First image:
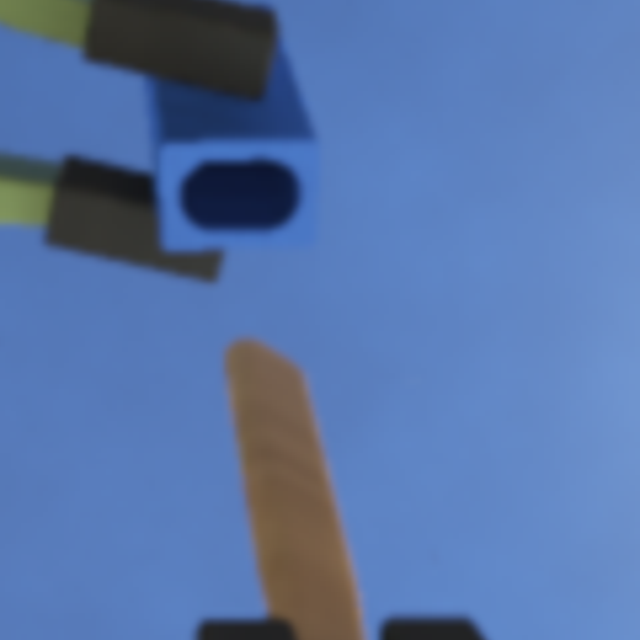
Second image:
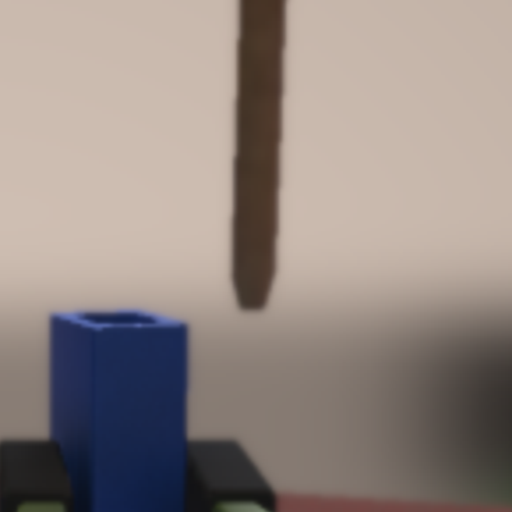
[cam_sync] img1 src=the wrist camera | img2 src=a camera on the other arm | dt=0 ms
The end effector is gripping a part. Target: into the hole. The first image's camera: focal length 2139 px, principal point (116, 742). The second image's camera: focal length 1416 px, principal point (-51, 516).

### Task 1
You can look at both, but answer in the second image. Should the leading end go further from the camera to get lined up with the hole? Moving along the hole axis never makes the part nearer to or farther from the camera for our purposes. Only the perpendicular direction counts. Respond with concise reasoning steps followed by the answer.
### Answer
The second image: leading end at (252, 308), hole at (117, 318)
The first image: leading end at (261, 356), hole at (240, 195)
Let g be the gap along the axis, d the offset away from the second image's camera, and s the offset to the right in the second image
s ≈ 15.1 mm
In the second image it looks 1.0 mm out along the axis: 0.99 g + 0.11 d - 0.01 s = 1.0
In the first image it looks -1.4 mm across the axis (right is positive): 0.81 d - 0.58 s = -1.4
Solving: g = 0.2 mm, d = 9.1 mm
So: No
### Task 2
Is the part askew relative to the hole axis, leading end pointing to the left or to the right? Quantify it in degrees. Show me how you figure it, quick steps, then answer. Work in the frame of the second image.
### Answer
Leading end at (252, 308)
30 mm back along its center line: (261, 33)
If it were straight, that would be at (261, 33)
The difference has a component of 0.0 px to the right
At about 9.27 px/mm, that's 0.0 / 9.27 = 0.0 mm
Its tail end leans asin(0.0 / 30) = 0° that way
So: 0°
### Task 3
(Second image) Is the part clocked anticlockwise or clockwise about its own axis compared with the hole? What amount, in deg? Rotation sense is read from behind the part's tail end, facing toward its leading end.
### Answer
33° clockwise
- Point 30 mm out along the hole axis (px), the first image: (261, 293)
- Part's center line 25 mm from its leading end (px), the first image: (280, 449)
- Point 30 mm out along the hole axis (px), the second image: (120, 32)
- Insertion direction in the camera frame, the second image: [0.02, 0.97, 0.24]
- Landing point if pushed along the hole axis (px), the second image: (252, 309)
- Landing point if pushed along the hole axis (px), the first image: (261, 355)
